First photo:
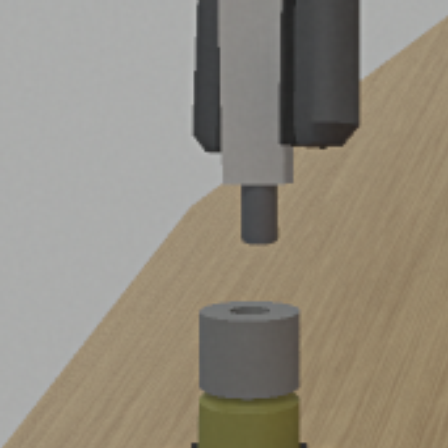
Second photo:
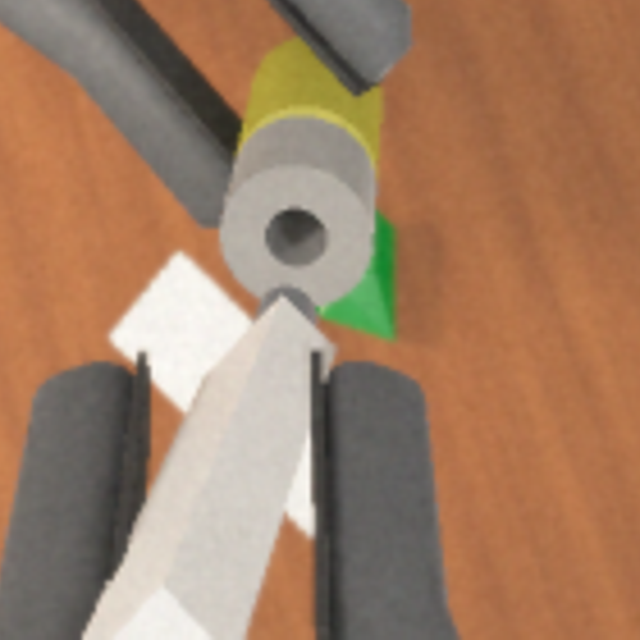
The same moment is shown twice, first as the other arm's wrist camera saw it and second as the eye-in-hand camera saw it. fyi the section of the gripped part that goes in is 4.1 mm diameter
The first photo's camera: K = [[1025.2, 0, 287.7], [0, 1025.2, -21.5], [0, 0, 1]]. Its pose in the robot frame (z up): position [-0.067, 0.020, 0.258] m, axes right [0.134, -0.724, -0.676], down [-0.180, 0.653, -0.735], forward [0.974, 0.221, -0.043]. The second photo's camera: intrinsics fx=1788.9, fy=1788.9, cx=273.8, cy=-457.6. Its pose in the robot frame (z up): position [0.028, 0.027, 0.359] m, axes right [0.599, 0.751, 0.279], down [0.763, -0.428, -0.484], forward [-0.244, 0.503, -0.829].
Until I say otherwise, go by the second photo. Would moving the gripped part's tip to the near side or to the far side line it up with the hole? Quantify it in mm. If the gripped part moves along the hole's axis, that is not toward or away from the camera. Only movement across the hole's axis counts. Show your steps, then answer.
The second photo: tip at [288, 314], hole at [296, 237]
The first photo: tip at [260, 240], hole at [249, 310]
Let g be the gap along the axis, d the offset away from the second photo's camera, and s the offset to the right in the second photo
s ≈ 0.2 mm
In the second photo it looks 4.9 mm out along the axis: 0.49 g + 0.87 d = 4.9
In the first photo it looks 7.4 mm out along the axis: 0.98 g + 0.1 d + 0.16 s = 7.4
Solving: g = 7.4 mm, d = 1.5 mm
Answer: 1.5 mm to the near side
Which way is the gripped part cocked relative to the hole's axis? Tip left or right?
right
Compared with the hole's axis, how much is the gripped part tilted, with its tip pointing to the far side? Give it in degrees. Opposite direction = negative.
+6
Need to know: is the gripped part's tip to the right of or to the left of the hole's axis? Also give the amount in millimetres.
0.2 mm right
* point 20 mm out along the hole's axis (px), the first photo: [250, 125]
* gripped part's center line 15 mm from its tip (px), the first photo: [257, 105]
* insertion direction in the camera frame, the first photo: [0.00, 0.99, -0.12]
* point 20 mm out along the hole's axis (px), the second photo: [271, 411]
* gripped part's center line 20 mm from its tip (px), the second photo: [225, 474]
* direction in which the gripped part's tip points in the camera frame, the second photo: [0.18, -0.03, 0.98]
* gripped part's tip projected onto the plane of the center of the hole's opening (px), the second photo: [296, 256]
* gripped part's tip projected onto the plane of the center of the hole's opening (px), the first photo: [259, 308]
